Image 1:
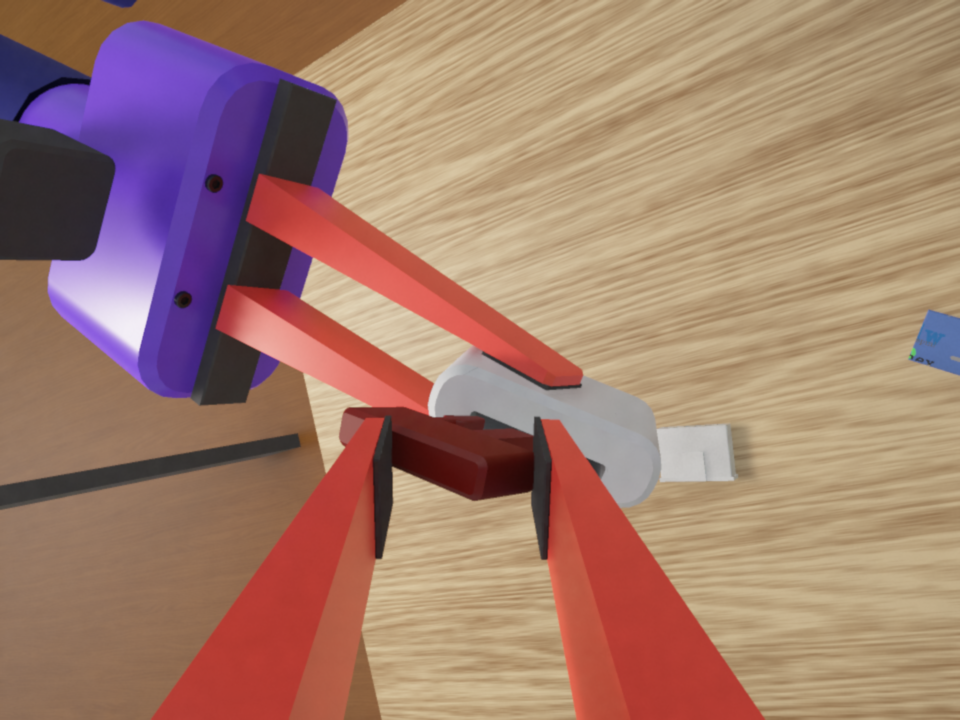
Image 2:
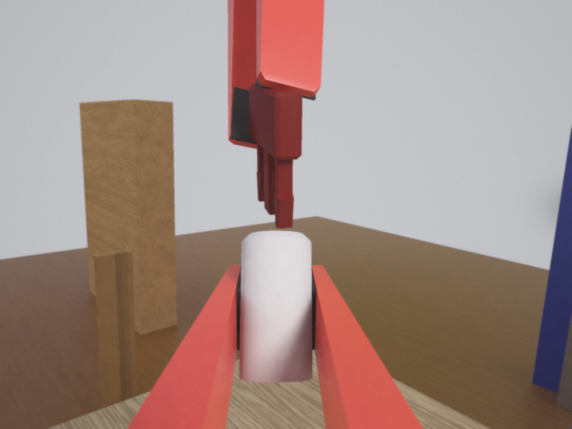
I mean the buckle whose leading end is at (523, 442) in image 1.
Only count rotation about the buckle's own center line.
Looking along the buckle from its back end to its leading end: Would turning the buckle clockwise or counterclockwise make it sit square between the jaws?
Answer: Counterclockwise
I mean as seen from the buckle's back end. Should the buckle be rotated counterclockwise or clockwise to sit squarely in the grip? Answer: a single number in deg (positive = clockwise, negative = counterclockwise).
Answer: -13
